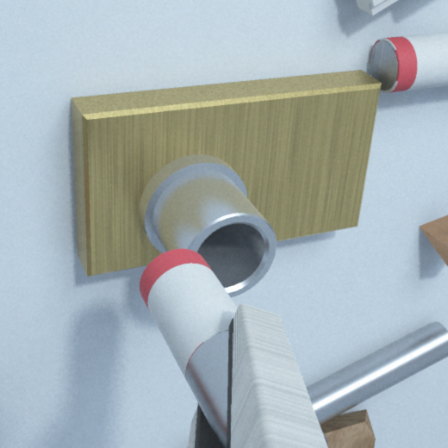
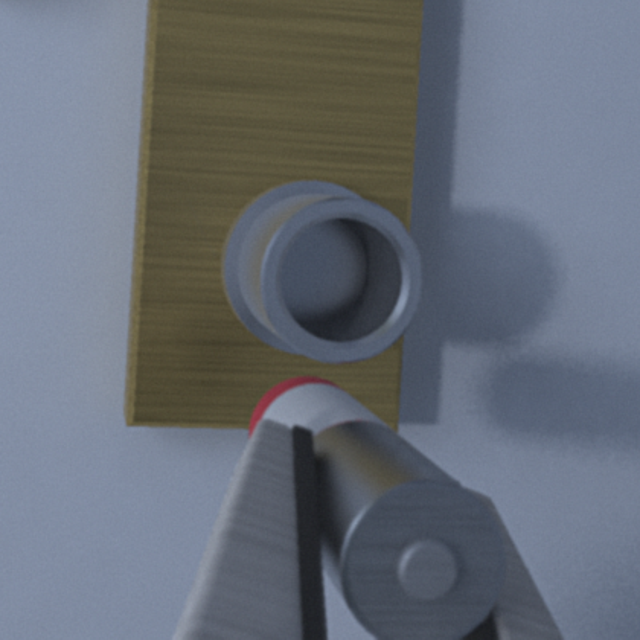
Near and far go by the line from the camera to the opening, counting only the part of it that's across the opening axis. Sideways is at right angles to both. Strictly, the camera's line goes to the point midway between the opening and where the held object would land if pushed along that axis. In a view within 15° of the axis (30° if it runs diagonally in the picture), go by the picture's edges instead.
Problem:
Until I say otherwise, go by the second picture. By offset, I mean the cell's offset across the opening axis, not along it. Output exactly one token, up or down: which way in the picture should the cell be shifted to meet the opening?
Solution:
up
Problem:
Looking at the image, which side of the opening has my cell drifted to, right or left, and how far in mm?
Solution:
Left, 7.8 mm
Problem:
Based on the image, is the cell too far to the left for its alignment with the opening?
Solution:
Yes
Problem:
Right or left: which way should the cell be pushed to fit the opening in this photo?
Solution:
It should be pushed to the right.
